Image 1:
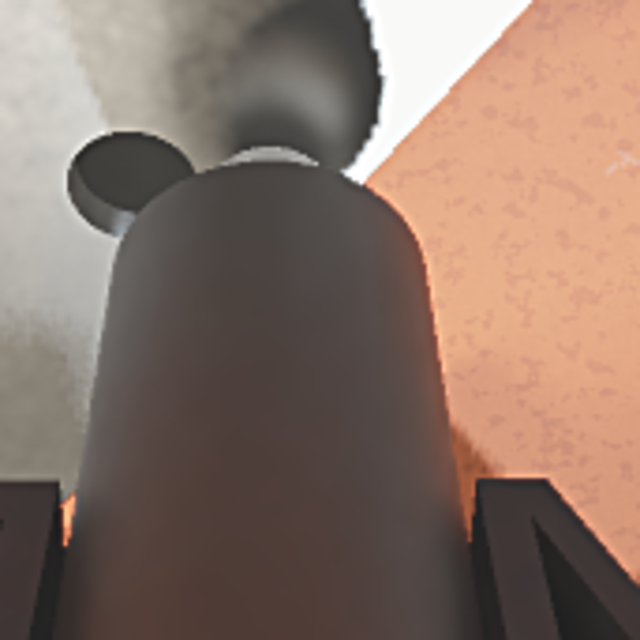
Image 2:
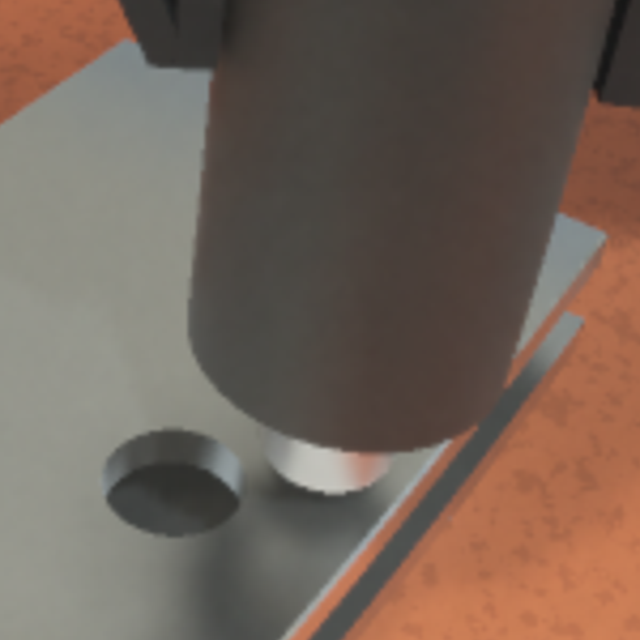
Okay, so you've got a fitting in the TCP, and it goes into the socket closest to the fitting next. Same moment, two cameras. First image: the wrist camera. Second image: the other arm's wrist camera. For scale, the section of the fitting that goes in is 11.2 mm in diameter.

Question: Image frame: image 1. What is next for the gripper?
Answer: Tilt the fitting's rear end 3 degrees to the left, pivoting on its tip. Shift the fitting 11.8 mm to the left and 3.4 mm away from the viewer. Then guide it straight in.

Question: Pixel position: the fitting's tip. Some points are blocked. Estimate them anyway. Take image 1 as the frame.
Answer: [269, 198]

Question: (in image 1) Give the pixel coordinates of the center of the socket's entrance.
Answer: [133, 187]

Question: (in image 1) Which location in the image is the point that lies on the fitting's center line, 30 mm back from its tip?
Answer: [268, 477]

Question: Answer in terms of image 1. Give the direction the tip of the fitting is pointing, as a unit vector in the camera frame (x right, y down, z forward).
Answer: [-0.02, -0.47, 0.88]

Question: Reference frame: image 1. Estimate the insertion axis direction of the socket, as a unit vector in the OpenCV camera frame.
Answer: [0.03, -0.47, 0.88]

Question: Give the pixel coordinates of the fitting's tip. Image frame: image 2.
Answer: [326, 442]

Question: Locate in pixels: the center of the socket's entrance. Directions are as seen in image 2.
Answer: [173, 481]

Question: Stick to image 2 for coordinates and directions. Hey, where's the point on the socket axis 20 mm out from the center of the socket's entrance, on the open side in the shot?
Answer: [181, 291]

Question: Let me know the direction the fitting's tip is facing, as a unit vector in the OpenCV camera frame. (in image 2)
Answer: [0.02, 0.70, 0.72]

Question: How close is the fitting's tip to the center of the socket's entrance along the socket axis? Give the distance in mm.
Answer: 3.2 mm

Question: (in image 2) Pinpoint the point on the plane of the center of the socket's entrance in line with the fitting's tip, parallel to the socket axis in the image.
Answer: [322, 470]

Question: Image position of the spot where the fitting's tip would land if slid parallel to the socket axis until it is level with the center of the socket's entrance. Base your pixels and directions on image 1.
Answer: [271, 176]

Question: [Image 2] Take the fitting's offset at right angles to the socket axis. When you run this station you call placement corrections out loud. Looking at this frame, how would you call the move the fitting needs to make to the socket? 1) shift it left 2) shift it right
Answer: 1

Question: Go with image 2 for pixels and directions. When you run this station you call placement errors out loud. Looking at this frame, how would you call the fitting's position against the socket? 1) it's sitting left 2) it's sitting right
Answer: 2

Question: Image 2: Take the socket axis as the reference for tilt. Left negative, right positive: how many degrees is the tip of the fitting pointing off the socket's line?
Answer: -3°
